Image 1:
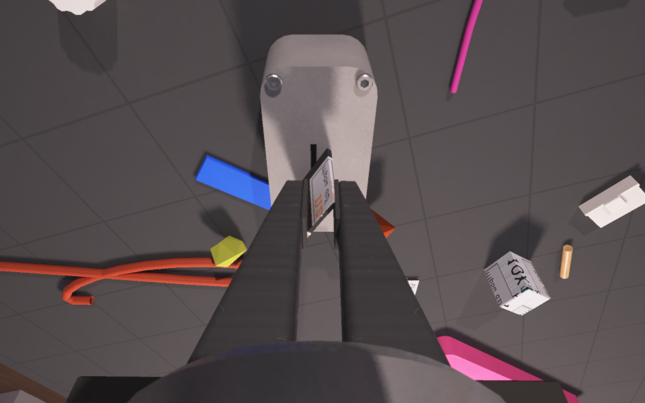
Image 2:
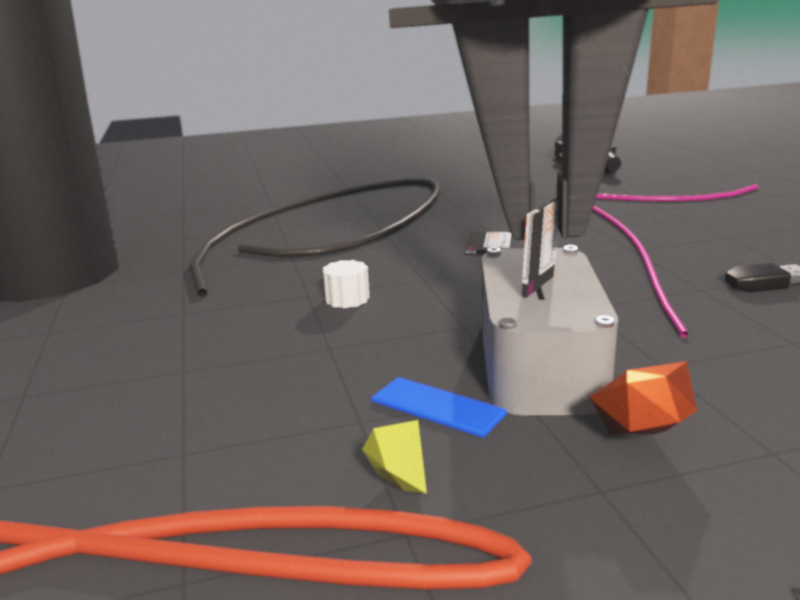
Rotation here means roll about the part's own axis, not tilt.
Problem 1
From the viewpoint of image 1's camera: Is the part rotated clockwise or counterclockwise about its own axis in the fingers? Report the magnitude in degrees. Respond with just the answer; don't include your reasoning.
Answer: clockwise, 32°
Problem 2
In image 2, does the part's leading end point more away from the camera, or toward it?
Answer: away
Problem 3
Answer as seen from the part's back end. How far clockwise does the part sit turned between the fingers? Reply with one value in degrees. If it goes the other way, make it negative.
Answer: 32
